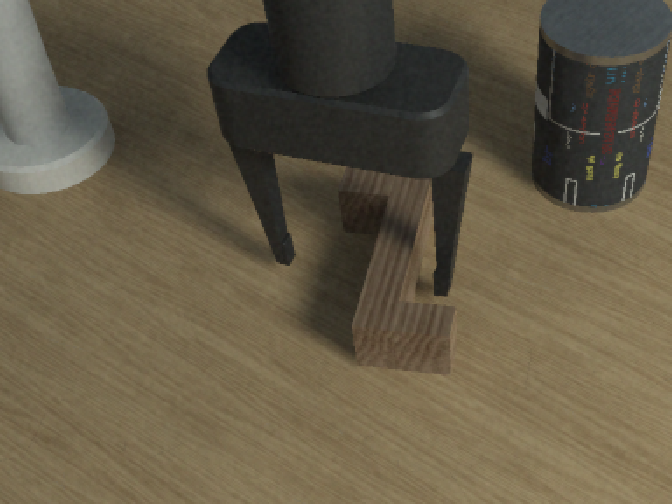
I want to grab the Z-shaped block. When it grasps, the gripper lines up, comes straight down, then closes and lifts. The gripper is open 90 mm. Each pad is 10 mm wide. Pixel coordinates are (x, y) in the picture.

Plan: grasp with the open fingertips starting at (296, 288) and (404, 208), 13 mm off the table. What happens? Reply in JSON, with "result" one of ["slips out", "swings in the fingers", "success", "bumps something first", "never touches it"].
{"result": "bumps something first"}
